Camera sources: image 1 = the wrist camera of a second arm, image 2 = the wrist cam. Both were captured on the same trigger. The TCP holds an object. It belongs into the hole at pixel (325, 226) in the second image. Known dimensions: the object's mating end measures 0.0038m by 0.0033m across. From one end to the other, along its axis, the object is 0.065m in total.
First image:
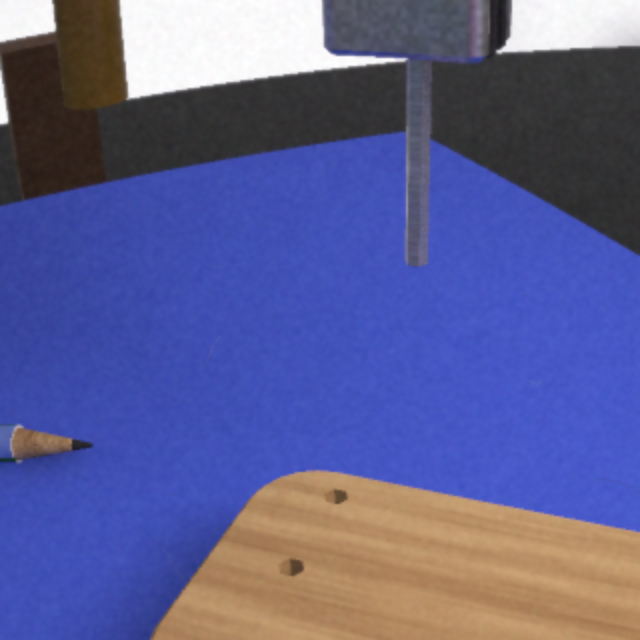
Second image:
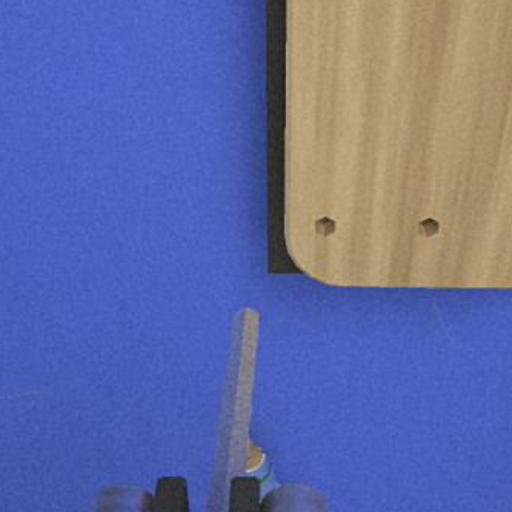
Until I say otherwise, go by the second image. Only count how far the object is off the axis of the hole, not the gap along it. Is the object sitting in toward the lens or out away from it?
in
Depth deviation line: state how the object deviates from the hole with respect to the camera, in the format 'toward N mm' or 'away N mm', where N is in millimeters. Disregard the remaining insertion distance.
toward 11 mm
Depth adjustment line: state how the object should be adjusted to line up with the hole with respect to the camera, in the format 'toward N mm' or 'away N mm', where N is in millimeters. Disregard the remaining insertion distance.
away 11 mm
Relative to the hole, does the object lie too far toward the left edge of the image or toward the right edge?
It lies too far toward the left edge.
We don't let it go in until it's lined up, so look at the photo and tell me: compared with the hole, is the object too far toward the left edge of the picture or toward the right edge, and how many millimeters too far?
Toward the left edge, 12 mm
